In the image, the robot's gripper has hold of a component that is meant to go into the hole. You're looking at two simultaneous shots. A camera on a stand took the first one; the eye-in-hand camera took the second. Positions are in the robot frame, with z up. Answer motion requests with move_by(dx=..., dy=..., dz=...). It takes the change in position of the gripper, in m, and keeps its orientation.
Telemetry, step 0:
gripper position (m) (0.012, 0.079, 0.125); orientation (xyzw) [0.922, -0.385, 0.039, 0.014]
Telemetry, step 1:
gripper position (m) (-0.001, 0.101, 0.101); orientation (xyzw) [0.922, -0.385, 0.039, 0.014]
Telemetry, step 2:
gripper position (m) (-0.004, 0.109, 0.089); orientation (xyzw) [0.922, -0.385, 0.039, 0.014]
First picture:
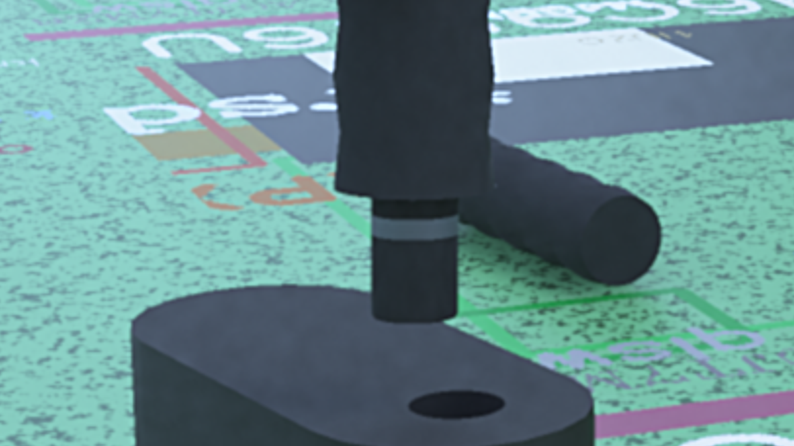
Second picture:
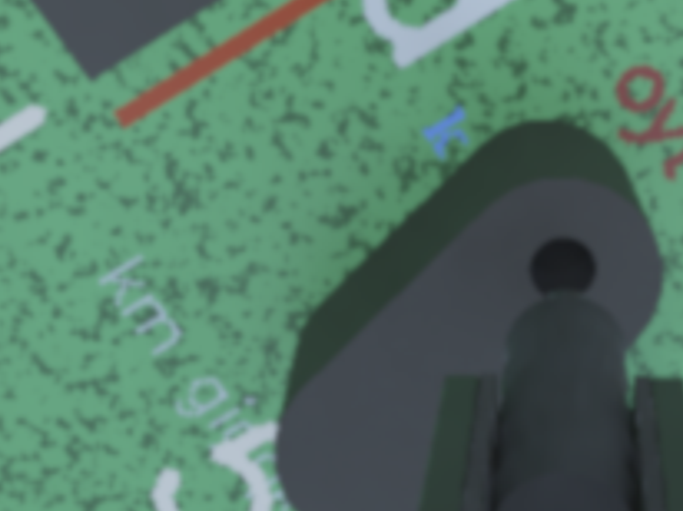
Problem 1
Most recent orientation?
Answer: [0.922, -0.385, 0.039, 0.014]

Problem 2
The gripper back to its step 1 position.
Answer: move_by(dx=0.003, dy=-0.008, dz=0.012)
